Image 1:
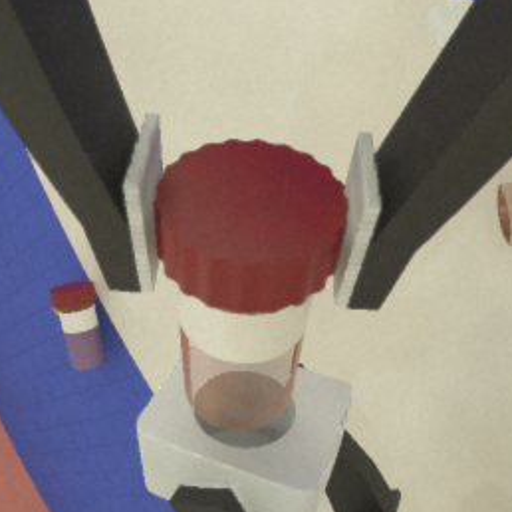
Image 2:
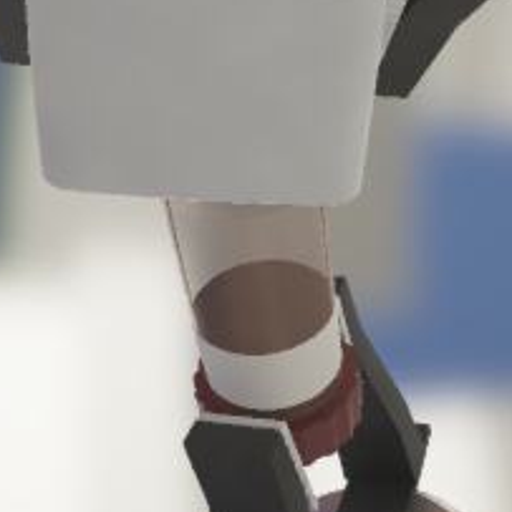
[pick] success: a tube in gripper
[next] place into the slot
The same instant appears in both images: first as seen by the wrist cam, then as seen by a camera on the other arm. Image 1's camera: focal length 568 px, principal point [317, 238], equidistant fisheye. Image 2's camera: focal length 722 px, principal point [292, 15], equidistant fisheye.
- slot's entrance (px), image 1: [244, 407]
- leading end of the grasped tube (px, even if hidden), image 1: [238, 385]
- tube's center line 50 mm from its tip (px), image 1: [247, 247]
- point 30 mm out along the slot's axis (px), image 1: [250, 328]
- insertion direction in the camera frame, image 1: [-0.13, 0.84, 0.52]
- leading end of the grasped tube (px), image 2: [239, 169]
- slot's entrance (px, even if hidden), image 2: [213, 100]
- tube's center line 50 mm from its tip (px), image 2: [274, 368]
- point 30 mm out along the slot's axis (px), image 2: [210, 241]
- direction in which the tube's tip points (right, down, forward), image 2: [-0.11, -0.94, -0.32]
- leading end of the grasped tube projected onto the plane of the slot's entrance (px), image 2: [242, 100]
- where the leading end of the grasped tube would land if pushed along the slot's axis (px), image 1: [236, 418]
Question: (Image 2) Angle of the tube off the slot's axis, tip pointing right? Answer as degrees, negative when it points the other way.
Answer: -10
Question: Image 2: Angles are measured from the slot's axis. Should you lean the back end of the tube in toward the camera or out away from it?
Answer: away
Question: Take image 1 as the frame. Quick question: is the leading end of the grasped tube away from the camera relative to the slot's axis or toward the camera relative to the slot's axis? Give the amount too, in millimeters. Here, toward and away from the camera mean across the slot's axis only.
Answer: toward, 4 mm
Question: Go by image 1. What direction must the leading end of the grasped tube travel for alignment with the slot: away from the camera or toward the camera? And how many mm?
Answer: away, 4 mm
